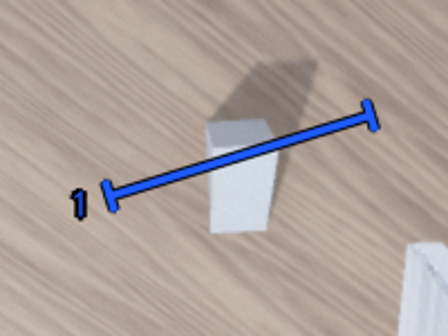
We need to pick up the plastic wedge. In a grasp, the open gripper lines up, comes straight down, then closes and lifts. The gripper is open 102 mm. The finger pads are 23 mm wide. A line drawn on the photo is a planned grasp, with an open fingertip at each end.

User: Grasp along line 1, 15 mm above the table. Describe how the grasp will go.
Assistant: It's held firmly, and lifts cleanly.
